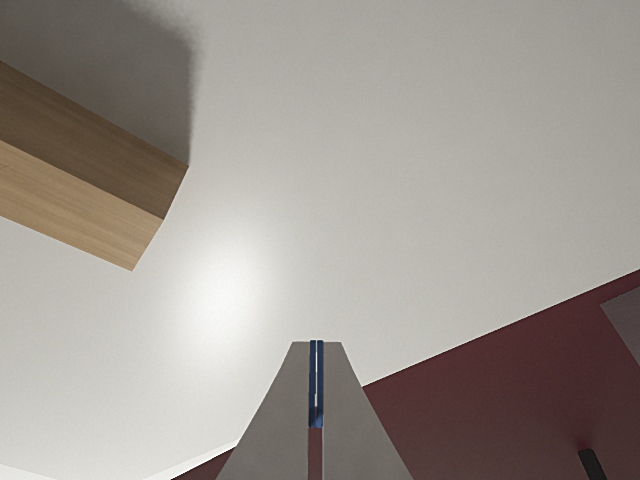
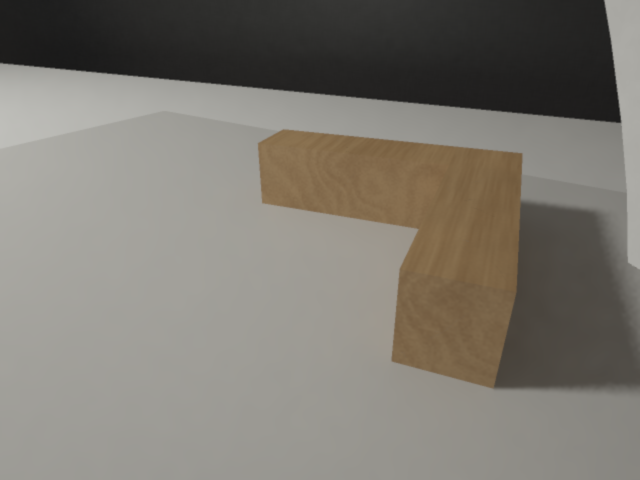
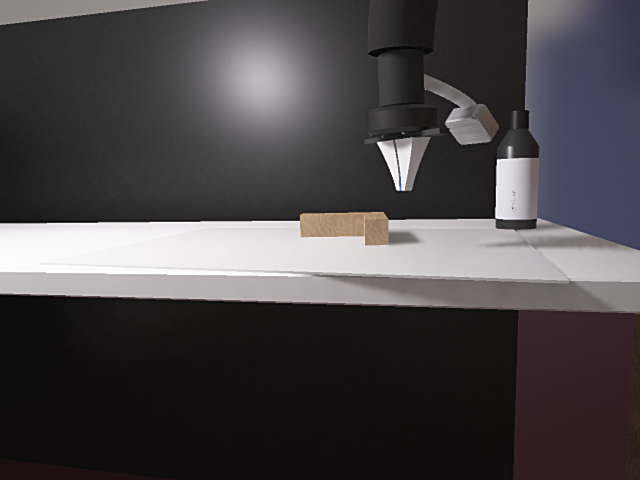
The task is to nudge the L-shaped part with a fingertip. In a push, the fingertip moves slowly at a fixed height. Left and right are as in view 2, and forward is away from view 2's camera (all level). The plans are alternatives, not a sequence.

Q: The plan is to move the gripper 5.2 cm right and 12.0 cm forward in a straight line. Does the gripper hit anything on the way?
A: No

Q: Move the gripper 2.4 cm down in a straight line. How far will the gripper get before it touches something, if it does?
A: All the way

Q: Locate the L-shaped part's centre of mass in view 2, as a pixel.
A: (411, 205)

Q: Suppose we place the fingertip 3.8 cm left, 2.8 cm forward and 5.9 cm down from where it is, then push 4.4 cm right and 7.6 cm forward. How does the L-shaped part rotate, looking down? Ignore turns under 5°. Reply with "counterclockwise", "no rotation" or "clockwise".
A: counterclockwise

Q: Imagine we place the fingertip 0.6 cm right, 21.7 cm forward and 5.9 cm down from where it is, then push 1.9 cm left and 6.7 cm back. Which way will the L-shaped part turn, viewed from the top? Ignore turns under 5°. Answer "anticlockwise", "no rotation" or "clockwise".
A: anticlockwise

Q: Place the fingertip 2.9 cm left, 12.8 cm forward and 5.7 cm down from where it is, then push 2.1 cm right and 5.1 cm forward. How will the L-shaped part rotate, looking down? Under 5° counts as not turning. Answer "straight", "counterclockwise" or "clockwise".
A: clockwise
